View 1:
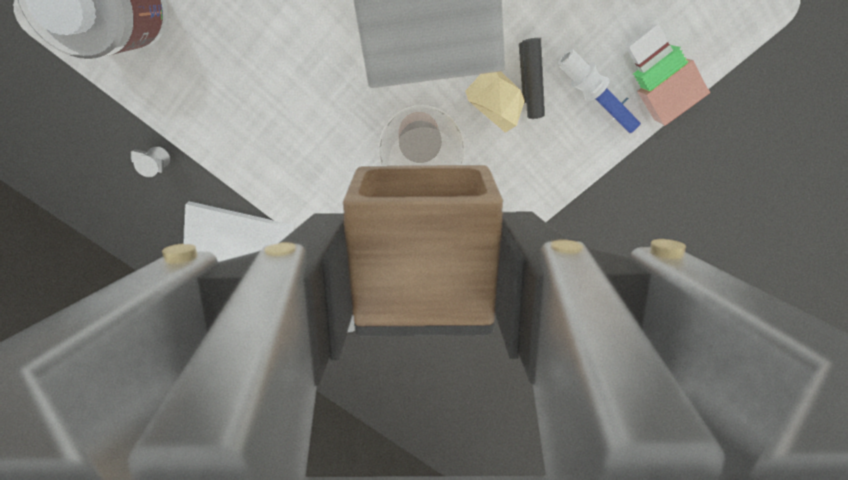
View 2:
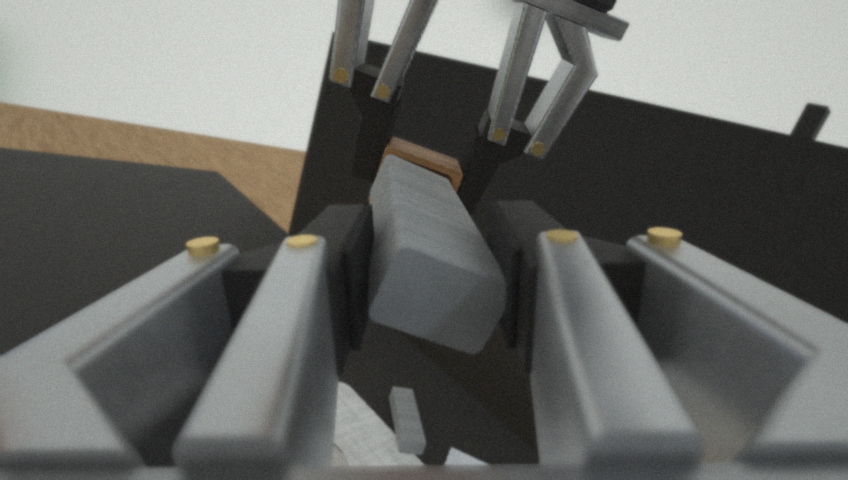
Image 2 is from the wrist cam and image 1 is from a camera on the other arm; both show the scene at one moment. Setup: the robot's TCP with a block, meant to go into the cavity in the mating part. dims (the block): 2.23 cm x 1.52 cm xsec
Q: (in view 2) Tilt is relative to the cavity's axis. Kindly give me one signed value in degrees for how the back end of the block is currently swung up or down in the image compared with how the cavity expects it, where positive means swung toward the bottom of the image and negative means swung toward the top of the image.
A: +3°

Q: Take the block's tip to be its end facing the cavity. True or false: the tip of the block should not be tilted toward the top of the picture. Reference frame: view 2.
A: True

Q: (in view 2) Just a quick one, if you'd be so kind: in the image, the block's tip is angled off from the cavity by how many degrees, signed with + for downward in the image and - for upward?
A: -3°

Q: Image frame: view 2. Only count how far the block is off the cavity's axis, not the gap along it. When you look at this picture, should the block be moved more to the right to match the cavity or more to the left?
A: right

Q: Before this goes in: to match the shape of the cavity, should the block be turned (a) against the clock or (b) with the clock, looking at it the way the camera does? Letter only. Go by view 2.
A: a

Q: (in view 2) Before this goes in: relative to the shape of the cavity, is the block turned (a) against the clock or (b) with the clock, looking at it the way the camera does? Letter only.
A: b

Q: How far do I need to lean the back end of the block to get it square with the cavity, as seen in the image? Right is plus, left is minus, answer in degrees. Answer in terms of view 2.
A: -6°

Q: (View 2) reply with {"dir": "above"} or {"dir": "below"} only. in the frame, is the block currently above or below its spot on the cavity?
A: {"dir": "above"}

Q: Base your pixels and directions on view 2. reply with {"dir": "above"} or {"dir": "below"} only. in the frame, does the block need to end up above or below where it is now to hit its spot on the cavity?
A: {"dir": "below"}

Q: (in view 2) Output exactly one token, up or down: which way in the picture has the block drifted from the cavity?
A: up

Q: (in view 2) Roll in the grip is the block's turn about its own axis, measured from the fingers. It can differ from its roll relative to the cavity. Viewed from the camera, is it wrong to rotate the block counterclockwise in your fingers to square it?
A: No

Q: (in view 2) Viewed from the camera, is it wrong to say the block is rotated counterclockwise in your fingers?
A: Yes
